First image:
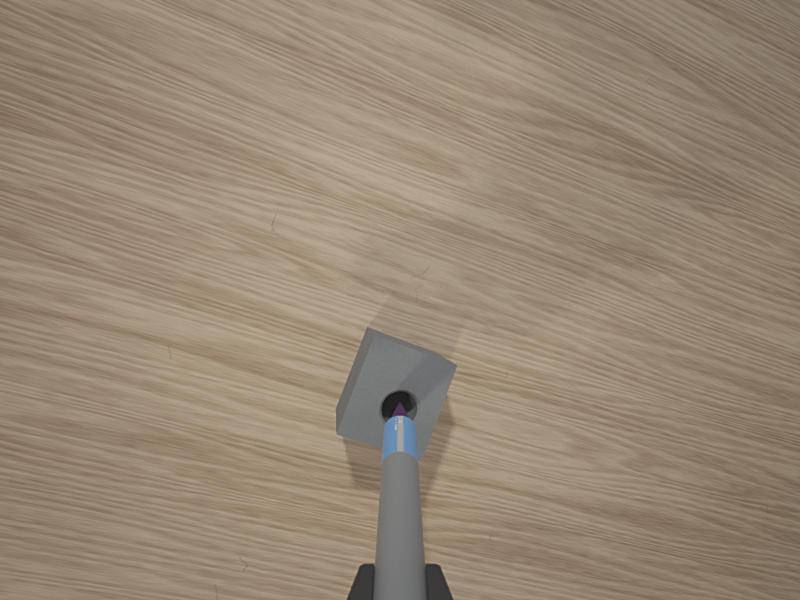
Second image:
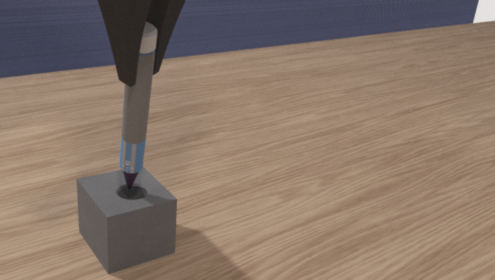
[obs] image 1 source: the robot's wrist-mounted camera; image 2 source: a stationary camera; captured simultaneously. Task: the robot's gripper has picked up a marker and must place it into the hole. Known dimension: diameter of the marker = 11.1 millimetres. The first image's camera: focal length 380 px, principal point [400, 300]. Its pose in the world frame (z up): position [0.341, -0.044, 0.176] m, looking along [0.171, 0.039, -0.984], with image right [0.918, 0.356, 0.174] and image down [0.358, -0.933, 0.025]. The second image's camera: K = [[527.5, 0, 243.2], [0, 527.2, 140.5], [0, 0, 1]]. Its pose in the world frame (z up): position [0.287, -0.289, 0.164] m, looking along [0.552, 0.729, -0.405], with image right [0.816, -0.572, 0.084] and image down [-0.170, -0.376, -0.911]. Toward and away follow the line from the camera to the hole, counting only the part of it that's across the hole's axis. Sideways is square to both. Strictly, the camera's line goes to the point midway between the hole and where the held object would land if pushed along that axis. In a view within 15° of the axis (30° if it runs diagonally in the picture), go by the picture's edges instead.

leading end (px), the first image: [400, 403]
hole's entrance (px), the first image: [399, 410]
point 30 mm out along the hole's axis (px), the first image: [416, 440]
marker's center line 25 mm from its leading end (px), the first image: [400, 445]
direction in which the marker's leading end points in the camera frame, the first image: [0.00, -0.28, 0.96]
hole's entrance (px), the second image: [133, 191]
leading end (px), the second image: [129, 189]
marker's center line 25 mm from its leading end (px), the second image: [132, 152]
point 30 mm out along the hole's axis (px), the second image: [132, 135]
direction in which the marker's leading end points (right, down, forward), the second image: [-0.20, 0.74, 0.64]
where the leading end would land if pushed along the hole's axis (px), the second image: [129, 189]
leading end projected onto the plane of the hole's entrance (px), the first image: [399, 403]
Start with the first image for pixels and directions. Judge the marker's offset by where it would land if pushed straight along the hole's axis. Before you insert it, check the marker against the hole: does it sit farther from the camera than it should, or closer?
Closer
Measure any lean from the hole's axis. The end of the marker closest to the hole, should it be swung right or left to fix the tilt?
It should be swung left.
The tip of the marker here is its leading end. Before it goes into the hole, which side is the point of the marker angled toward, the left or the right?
It's angled toward the right.
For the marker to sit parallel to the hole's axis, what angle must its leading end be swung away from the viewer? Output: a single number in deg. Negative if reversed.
+8
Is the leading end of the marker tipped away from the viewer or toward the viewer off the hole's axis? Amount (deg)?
8° toward
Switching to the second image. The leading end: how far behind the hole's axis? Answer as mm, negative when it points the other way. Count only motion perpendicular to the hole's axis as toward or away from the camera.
+2
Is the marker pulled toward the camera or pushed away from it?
pushed
